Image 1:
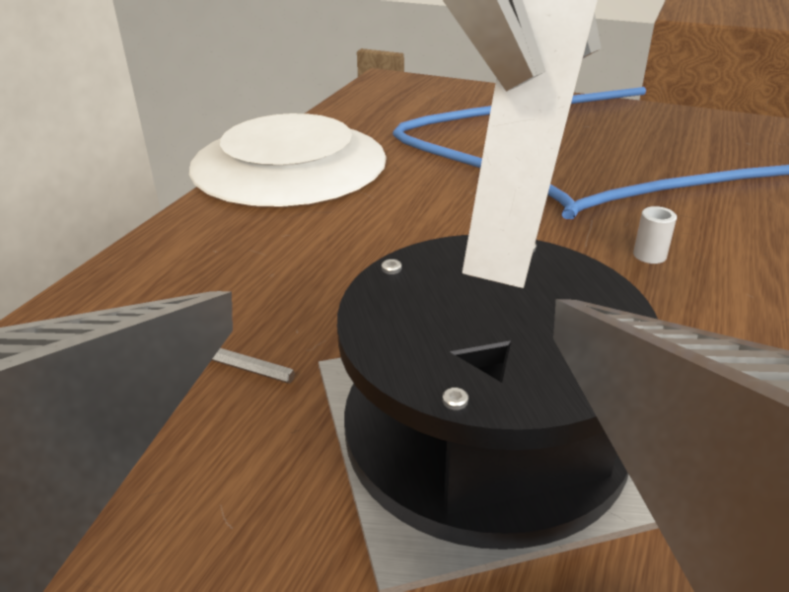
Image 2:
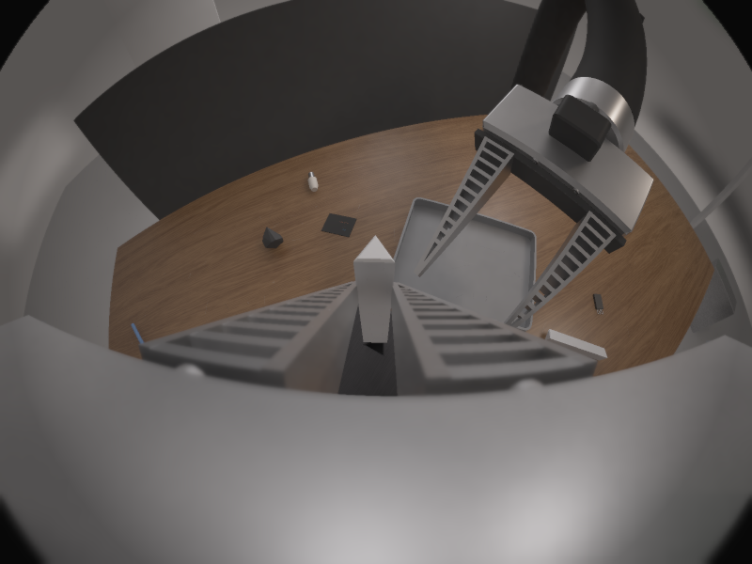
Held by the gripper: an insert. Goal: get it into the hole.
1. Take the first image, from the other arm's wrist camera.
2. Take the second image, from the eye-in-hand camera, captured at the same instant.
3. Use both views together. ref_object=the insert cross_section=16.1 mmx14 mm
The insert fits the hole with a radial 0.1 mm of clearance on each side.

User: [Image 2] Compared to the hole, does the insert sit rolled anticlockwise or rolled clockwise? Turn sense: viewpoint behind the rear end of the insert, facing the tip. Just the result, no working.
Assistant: anticlockwise
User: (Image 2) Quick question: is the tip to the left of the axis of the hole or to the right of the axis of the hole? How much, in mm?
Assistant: 0.0 mm
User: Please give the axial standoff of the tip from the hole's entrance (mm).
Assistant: 29.4 mm
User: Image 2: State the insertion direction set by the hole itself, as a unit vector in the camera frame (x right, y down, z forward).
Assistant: [0.03, 0.41, 0.91]
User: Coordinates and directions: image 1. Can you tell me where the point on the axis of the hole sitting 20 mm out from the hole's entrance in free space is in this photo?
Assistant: (492,301)
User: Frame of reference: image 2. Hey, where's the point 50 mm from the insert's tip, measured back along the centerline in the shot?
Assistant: (375,302)
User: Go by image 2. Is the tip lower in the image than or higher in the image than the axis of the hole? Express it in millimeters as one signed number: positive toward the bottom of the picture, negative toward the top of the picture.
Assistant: -0.1
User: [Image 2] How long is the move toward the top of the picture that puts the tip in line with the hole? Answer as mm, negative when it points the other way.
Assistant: -0.1
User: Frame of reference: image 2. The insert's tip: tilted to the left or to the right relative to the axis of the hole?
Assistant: left
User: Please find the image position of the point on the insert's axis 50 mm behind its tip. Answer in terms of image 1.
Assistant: (533,96)
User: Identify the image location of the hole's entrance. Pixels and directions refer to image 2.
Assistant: (376,344)
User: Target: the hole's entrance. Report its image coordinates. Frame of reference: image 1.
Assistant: (487,357)
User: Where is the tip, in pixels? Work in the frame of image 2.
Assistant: (375,336)
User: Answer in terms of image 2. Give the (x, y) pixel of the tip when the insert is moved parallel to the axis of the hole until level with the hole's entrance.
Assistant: (376,344)
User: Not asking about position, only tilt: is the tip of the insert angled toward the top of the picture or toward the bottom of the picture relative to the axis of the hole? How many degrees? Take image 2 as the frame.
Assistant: down, 8°
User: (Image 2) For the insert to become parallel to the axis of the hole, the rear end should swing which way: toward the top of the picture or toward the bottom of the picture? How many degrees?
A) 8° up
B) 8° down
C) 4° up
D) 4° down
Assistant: B
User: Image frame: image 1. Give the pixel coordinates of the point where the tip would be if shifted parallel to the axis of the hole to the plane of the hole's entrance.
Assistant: (487,358)
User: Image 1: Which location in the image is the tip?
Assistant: (495,272)
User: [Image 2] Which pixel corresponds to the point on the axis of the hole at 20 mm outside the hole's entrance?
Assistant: (376,339)
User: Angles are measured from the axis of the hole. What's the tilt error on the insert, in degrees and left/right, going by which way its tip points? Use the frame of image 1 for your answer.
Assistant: 6° left
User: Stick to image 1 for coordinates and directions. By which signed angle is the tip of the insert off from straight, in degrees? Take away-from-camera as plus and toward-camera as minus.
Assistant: +6°
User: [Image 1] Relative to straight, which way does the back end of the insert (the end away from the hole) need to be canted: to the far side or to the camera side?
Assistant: Far side
